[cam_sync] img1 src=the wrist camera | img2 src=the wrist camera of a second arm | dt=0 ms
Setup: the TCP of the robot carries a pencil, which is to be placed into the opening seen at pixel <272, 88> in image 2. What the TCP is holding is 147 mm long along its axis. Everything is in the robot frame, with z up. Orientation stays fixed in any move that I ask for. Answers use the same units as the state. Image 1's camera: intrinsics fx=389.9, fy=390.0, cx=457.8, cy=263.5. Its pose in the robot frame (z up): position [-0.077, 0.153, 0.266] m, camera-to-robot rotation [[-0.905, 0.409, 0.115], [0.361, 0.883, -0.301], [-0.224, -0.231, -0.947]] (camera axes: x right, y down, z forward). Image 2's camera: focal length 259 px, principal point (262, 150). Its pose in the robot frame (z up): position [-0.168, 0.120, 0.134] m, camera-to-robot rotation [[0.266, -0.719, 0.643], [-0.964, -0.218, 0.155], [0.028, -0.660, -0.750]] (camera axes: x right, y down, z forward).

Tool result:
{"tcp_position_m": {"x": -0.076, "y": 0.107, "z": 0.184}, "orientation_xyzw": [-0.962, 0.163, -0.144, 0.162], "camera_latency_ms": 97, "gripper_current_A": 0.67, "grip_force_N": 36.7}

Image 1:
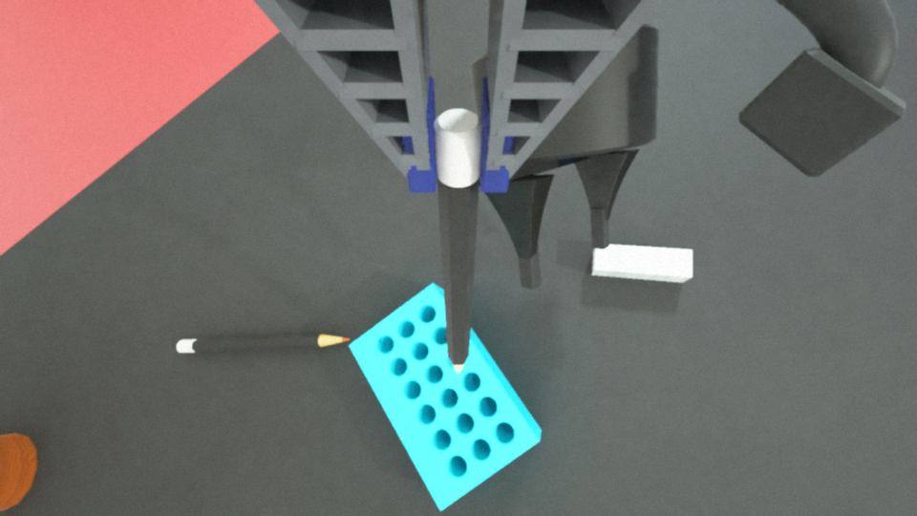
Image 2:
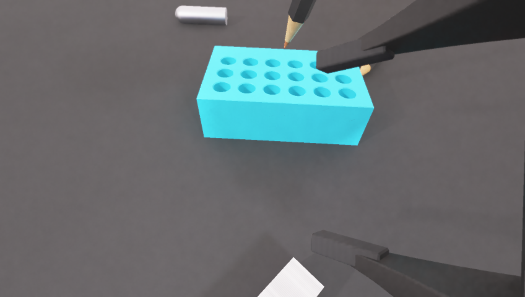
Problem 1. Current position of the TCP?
{"x": -0.076, "y": 0.107, "z": 0.184}
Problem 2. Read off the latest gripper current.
0.67 A
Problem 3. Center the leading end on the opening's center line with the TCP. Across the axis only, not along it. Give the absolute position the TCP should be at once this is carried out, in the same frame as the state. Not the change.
{"x": -0.075, "y": 0.113, "z": 0.184}
